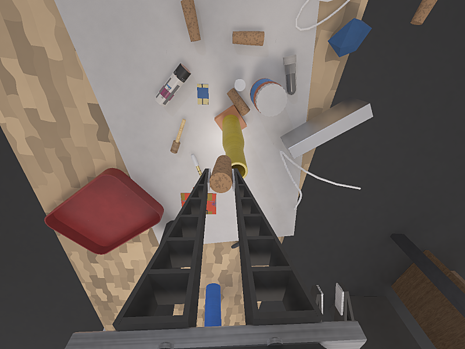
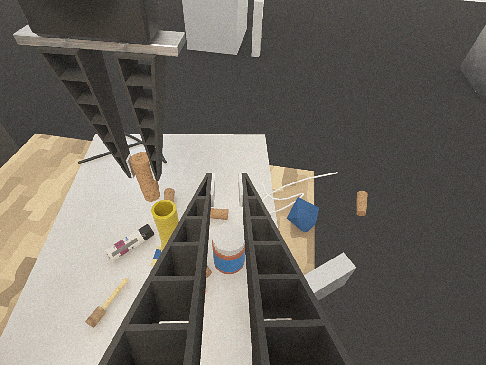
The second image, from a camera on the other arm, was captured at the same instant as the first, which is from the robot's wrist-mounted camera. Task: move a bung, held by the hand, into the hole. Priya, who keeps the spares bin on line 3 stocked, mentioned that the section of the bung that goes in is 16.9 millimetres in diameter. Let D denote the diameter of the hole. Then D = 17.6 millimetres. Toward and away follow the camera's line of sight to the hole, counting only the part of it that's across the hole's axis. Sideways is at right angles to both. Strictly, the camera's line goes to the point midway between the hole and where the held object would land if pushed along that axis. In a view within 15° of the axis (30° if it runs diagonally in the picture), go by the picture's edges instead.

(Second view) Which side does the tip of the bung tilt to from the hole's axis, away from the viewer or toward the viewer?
toward
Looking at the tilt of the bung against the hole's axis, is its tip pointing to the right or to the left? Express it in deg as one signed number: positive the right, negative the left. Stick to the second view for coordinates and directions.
0
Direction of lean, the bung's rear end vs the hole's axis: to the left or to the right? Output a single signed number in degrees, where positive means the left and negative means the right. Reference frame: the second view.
0
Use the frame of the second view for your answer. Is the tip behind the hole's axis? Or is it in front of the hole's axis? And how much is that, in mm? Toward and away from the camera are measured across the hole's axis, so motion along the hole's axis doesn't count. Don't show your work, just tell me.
behind, 17 mm
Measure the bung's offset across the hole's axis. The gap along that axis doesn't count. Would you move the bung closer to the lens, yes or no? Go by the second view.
Yes
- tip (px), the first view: (223, 162)
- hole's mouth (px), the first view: (236, 171)
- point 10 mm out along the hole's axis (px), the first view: (237, 176)
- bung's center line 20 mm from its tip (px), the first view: (222, 170)
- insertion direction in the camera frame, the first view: [-0.04, -0.52, 0.85]
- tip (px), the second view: (152, 196)
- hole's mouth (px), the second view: (163, 208)
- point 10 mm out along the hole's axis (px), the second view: (161, 202)
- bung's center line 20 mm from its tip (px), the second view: (147, 180)
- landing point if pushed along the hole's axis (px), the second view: (152, 197)
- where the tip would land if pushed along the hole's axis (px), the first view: (223, 161)
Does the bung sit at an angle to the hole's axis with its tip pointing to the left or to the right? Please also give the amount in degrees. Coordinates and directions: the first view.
right, 3 deg
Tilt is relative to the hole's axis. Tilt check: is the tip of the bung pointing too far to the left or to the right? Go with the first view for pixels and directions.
right
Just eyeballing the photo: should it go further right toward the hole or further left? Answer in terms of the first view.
It should go further right.
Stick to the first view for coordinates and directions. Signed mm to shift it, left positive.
-13 mm
